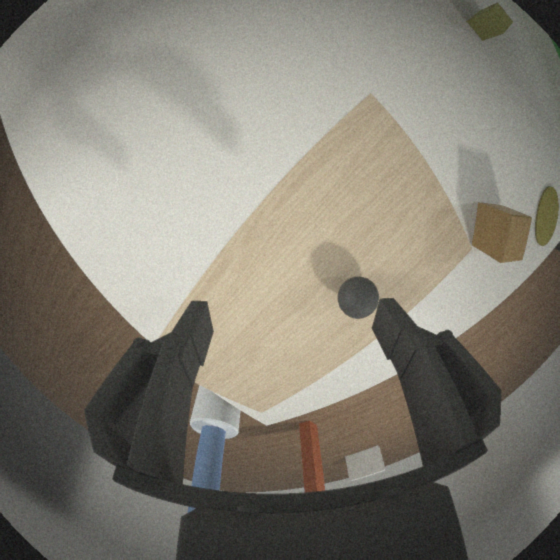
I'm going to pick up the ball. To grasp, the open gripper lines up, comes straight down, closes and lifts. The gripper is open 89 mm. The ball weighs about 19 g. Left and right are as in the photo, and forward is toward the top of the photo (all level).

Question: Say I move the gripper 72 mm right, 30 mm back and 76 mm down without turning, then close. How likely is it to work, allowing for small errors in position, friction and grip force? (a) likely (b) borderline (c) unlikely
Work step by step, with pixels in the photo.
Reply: Open fingertips: (319, 290) and (405, 288)
Their height above the table: 19 mm
Way in: clear.
The fingers overlap it by 21 mm from their tips.
Width at the pads: 39 mm
Once gripped, the pads press on it head-on.
Weight: about 19 g
Center of mass: (358, 297), 8 mm horizontally from the middle of where it's gripped
The pads can hold that.
Answer: a
